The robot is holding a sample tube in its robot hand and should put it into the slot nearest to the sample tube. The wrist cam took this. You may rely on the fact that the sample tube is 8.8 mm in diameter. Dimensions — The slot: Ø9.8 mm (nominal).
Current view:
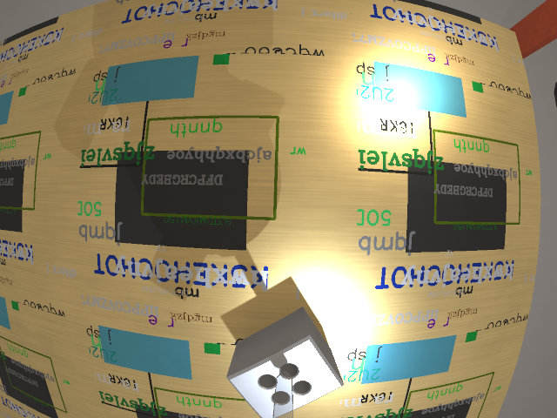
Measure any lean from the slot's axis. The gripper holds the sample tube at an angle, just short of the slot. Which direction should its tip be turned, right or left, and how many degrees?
Left, 2 degrees

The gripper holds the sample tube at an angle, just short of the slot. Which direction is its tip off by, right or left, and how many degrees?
Right, 2 degrees
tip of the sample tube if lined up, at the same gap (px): (289, 374)
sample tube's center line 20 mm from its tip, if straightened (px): (285, 393)

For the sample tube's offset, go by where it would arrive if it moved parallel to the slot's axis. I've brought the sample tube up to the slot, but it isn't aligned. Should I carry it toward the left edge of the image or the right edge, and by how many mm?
The right edge, 2.6 mm

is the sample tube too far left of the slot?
yes
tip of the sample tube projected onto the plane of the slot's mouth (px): (284, 369)
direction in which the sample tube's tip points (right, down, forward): [0.03, 0.02, 1.00]
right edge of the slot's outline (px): (297, 370)
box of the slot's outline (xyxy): [280, 364, 297, 378]
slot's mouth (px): (289, 371)
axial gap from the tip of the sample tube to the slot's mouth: 3.2 mm
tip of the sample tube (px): (284, 372)

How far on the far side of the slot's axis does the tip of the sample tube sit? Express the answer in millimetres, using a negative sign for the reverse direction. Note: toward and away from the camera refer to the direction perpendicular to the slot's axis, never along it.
-1.4

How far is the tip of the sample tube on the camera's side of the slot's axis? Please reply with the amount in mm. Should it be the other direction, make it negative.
+1.4
